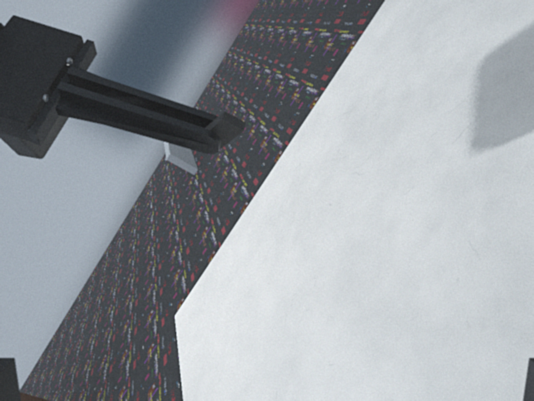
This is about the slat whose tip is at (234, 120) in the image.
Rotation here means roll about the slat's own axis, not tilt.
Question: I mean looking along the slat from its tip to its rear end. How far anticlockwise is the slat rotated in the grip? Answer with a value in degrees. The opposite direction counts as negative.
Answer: 6
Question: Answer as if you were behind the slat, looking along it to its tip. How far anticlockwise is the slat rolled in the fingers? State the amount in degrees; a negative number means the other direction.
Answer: -6
